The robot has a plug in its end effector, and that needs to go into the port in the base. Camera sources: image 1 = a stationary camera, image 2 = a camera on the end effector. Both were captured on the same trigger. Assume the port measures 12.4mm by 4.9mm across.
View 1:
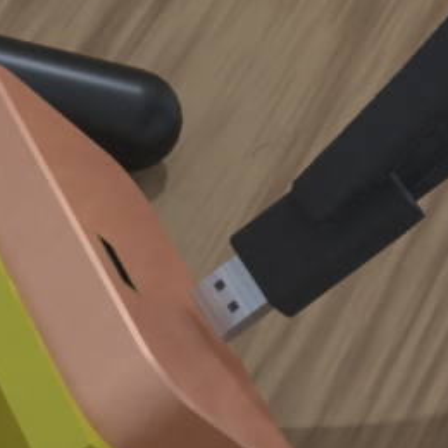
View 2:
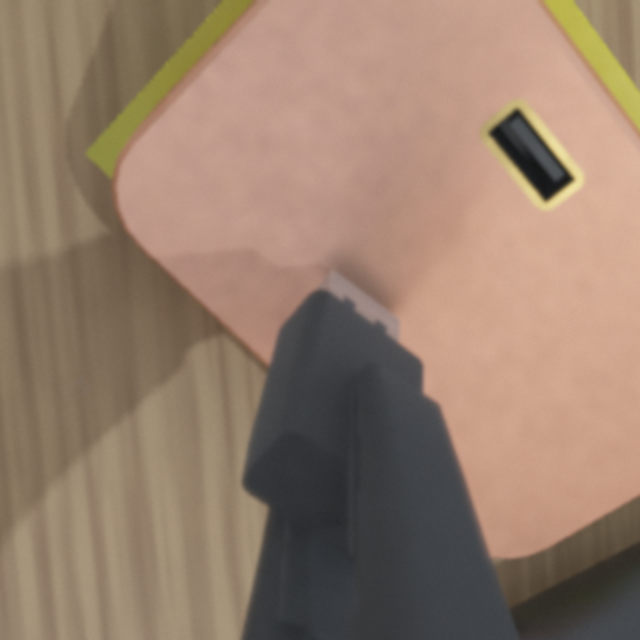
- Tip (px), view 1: [207, 317]
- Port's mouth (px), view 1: [117, 263]
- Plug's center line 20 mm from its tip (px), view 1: [292, 253]
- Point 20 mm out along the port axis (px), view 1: [205, 195]
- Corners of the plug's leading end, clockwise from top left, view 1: [187, 290], [197, 296], [227, 344], [217, 338]
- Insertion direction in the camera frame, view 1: [-0.74, 0.59, 0.33]
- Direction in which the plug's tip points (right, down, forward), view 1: [-0.74, 0.59, 0.33]
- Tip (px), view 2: [357, 306]
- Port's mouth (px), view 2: [532, 156]
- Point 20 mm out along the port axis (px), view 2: [547, 217]
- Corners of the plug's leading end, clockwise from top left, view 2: [333, 268], [401, 320], [380, 342], [313, 292]
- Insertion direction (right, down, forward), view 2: [0.08, -0.59, 0.81]
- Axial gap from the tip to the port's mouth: 0.26 cm
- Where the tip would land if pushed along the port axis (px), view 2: [358, 297]
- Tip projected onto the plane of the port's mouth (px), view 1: [196, 325]
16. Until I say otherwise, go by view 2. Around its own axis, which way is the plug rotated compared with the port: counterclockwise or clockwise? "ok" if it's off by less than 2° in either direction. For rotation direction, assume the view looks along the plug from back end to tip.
Counterclockwise
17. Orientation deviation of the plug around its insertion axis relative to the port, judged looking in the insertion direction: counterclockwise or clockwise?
counterclockwise
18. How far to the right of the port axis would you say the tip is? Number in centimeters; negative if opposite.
-2.32
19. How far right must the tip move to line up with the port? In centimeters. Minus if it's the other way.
2.32
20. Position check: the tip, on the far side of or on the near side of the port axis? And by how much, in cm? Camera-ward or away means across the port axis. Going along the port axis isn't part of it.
1.87 cm to the far side
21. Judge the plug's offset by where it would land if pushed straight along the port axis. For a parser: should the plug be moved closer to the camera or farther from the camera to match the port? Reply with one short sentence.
It should be moved closer to the camera.
